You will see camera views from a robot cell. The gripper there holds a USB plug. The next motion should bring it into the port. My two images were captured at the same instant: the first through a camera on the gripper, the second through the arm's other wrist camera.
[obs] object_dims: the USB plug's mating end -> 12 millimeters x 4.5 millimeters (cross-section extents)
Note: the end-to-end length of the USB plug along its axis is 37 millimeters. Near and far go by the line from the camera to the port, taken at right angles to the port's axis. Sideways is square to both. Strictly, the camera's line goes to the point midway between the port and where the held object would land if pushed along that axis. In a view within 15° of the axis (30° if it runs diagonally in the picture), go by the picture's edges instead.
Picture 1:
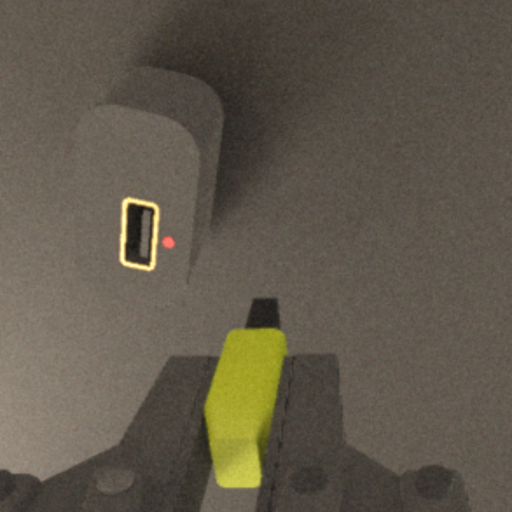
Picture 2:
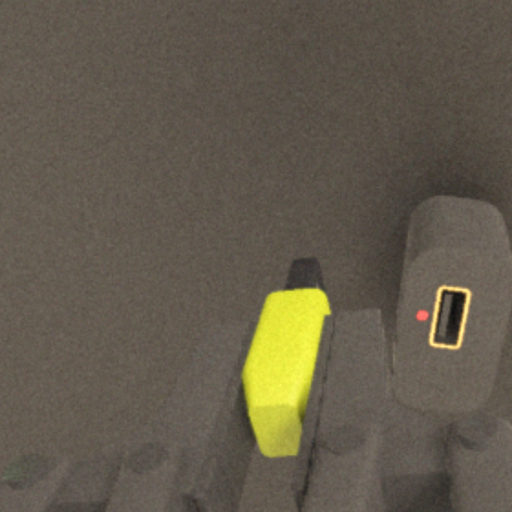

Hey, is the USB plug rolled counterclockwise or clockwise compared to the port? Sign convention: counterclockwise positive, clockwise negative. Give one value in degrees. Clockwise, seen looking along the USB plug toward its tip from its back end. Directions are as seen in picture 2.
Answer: 14.6
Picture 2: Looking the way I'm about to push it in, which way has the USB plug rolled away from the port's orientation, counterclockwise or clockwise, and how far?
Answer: Counterclockwise, 14.6°.
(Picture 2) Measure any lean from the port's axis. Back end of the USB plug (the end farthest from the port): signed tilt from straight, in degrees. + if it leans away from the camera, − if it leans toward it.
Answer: 2.1°
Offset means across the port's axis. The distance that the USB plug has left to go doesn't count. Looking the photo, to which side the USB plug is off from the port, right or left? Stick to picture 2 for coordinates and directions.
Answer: Left
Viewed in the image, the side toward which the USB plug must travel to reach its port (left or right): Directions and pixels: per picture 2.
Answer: Right
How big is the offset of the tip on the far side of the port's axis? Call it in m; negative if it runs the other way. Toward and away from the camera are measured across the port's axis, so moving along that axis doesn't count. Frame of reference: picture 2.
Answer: -0.0089
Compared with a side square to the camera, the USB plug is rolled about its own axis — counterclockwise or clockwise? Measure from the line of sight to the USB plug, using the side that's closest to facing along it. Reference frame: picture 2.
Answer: Counterclockwise
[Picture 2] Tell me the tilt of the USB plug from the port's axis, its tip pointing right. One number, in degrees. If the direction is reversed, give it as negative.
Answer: -0.7
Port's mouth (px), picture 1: (139, 235)
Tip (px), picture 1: (268, 325)
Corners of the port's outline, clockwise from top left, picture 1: (126, 200), (155, 207), (151, 267), (123, 262)
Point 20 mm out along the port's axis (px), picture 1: (106, 291)
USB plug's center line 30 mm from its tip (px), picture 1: (244, 430)
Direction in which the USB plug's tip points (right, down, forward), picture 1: [0.00, -0.55, 0.83]
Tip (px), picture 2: (312, 286)
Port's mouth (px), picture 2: (449, 318)
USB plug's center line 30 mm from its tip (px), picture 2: (286, 395)
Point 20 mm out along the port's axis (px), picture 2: (452, 379)
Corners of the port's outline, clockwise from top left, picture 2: (441, 288), (468, 291), (457, 346), (431, 343)
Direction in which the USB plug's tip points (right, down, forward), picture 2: [0.00, -0.55, 0.83]
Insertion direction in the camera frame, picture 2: [0.01, -0.52, 0.85]
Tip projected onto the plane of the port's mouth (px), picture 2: (318, 264)
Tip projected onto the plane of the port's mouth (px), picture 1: (273, 301)
